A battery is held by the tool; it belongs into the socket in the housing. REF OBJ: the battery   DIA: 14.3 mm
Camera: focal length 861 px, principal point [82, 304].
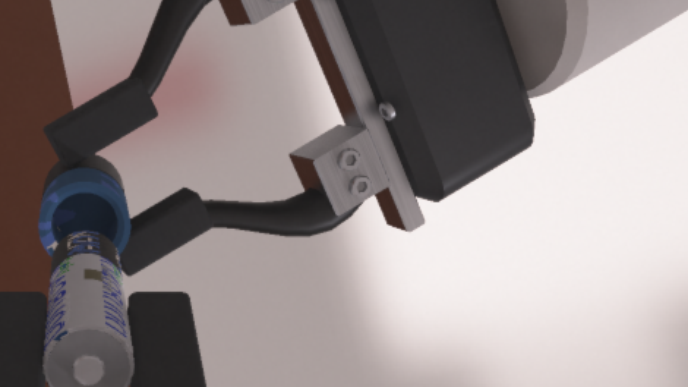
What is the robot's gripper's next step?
It's lined up and straight, so guide it straight in.
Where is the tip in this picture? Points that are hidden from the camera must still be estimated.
[85, 262]
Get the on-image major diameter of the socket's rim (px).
67 px
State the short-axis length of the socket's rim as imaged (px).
64 px
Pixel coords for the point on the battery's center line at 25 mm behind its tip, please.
[86, 307]
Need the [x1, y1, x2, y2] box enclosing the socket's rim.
[51, 194, 118, 258]
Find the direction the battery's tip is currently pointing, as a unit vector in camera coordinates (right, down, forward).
[-0.01, -0.37, 0.93]
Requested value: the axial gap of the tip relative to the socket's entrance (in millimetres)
25.9 mm
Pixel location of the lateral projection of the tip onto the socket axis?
[85, 262]
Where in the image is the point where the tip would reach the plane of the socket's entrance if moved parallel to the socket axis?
[84, 226]
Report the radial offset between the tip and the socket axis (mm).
0.0 mm
